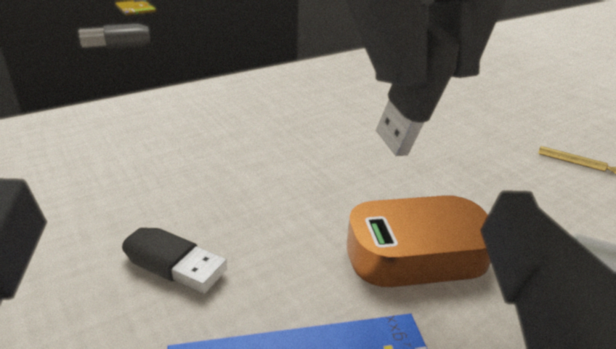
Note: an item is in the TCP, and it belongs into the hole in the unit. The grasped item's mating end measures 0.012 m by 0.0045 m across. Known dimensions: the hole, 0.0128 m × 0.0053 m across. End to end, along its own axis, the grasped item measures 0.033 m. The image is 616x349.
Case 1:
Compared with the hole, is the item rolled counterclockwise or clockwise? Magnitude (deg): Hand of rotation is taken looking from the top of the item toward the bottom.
14 deg counterclockwise
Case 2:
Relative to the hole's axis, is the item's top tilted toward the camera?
yes
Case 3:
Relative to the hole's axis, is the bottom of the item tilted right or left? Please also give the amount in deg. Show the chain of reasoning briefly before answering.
Bottom at (391, 143)
30 mm back along its center line: (436, 46)
If it were straight, that would be at (407, 38)
The difference has a component of 29.9 px right
At about 4.13 px/mm, that's 29.9 / 4.13 = 7.2 mm
Its top leans asin(7.2 / 30) = 14° that way, so its bottom points left
Final answer: 14 deg left
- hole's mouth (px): (380, 231)
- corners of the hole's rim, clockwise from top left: (367, 219), (382, 218), (395, 244), (378, 245)
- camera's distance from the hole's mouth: 15.7 cm
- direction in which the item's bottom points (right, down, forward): [-0.26, 0.75, 0.61]
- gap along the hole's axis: 32.2 mm
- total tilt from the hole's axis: 14 deg
